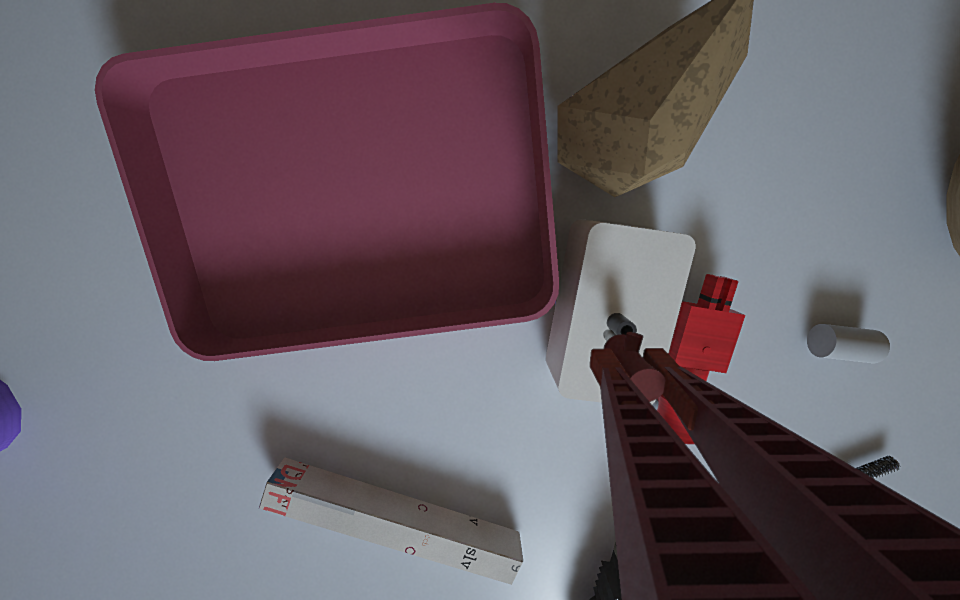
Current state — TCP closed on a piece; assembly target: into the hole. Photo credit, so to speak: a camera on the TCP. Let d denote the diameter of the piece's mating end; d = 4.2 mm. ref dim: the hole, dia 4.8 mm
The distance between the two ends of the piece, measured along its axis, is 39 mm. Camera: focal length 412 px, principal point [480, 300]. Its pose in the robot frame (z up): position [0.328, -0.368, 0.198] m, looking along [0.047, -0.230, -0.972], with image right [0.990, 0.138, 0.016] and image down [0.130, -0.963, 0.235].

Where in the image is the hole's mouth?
[626, 331]
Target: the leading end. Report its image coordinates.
[608, 334]
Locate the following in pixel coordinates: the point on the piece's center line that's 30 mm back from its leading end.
[635, 371]
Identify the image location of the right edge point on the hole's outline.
[632, 331]
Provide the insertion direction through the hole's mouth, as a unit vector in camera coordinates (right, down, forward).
[-0.02, -0.23, 0.97]
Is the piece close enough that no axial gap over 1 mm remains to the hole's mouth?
yes
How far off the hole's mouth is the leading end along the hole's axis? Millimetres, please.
0 mm
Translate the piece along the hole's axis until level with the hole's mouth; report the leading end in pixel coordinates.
[607, 333]
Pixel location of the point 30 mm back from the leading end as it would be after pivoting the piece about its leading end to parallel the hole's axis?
[638, 363]
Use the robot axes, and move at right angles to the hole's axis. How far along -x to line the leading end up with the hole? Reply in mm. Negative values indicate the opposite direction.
-7
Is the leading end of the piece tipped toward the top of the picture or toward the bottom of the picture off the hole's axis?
up
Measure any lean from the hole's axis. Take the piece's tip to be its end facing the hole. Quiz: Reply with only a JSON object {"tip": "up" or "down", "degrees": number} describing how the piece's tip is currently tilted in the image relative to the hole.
{"tip": "up", "degrees": 5}
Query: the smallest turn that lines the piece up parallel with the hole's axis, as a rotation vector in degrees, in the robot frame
[-5, 0, 0]
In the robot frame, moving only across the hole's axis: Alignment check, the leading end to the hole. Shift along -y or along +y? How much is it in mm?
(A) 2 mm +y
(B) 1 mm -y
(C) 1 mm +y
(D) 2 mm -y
A
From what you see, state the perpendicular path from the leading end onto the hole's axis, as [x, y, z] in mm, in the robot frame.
[7.1, 2.1, 0.0]
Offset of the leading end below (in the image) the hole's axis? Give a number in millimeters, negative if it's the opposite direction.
1
